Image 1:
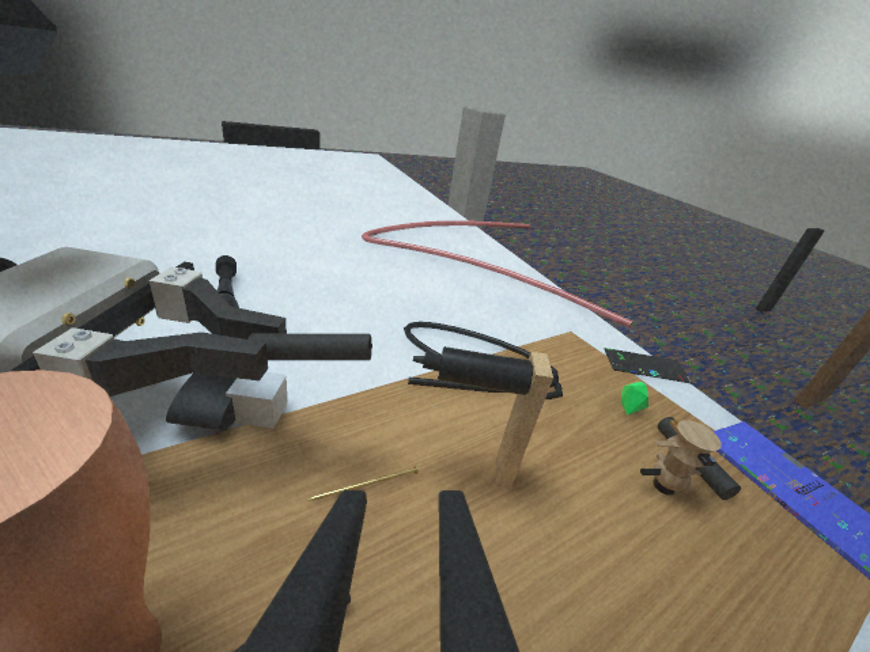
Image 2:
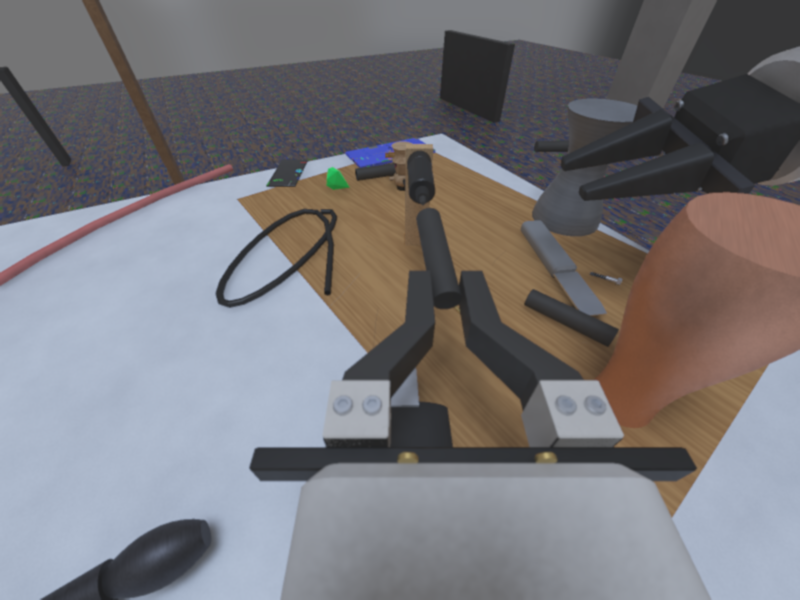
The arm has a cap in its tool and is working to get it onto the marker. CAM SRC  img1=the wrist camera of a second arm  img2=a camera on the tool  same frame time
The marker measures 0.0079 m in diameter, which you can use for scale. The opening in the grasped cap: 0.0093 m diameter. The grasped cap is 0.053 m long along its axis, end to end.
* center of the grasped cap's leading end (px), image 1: [370, 347]
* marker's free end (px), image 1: [413, 358]
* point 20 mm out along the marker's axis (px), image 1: [370, 351]
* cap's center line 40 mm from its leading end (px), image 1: [282, 347]
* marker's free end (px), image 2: [423, 203]
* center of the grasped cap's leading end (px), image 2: [428, 217]
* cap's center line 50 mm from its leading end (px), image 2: [445, 294]
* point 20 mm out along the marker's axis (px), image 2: [425, 223]
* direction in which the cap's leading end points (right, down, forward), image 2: [-0.10, -0.79, 0.60]
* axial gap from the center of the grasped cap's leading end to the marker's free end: 20 mm
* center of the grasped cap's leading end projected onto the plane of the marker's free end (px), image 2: [426, 197]
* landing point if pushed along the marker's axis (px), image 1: [413, 354]

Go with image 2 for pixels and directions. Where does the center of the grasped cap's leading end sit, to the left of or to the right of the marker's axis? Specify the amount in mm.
right, 2 mm

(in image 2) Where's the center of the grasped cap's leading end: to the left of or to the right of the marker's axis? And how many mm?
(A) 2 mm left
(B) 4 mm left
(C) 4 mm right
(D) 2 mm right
D

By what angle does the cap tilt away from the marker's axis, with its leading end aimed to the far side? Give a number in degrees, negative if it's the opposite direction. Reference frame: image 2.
-8.2

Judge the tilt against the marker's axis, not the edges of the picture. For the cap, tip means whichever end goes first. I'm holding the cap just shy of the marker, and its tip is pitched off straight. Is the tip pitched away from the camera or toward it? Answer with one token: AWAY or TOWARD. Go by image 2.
TOWARD

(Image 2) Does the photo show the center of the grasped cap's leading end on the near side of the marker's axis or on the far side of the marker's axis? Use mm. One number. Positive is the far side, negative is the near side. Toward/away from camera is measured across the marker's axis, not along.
-3

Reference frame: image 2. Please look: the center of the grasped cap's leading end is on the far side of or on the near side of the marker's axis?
near side

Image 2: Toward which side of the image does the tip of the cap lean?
Left

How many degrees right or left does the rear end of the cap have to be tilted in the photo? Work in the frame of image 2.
4.4° left.

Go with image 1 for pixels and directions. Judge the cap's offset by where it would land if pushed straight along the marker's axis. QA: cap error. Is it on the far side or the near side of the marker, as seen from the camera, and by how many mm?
Near side, 3 mm

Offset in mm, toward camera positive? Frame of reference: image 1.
3 mm
